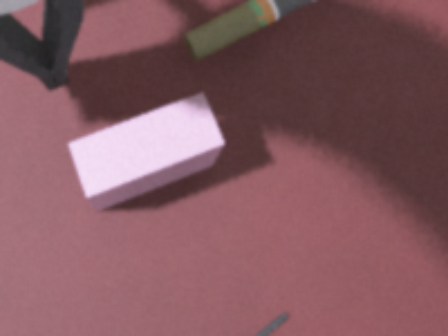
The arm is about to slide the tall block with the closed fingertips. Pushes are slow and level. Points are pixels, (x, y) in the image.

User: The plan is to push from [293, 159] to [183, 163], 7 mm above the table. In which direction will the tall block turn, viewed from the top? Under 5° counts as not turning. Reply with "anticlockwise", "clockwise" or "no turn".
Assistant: no turn
